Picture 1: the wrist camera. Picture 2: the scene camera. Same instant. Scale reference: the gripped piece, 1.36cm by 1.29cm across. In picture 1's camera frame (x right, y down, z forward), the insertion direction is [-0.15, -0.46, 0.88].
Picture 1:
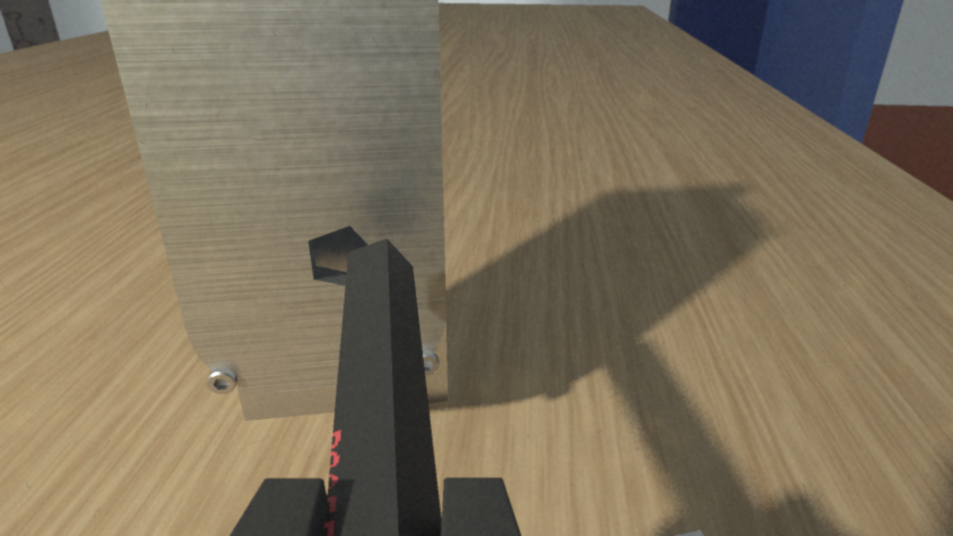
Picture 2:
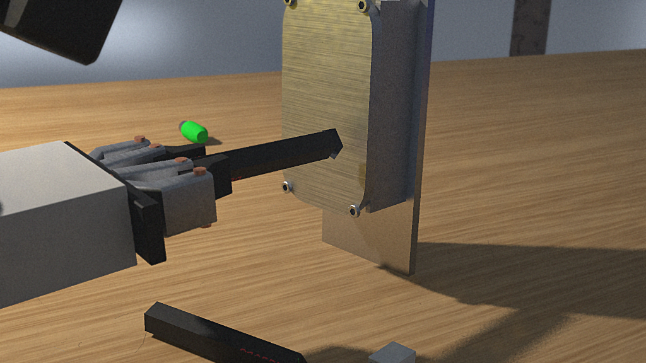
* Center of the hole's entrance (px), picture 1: x=341, y=258
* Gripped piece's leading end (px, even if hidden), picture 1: x=378, y=267
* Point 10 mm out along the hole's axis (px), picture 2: x=316, y=146
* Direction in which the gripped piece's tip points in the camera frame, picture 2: [0.71, -0.19, 0.68]
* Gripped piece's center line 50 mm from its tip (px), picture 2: x=242, y=162
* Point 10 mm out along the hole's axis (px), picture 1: x=339, y=279

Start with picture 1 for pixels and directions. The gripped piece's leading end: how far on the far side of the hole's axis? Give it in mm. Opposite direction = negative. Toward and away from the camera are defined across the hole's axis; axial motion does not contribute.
-4.5
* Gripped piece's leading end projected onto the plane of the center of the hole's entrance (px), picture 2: x=343, y=139
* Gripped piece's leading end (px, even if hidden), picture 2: x=326, y=143
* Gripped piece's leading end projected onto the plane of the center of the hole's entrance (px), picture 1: x=378, y=242
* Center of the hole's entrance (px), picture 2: x=331, y=143
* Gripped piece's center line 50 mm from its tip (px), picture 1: x=379, y=436
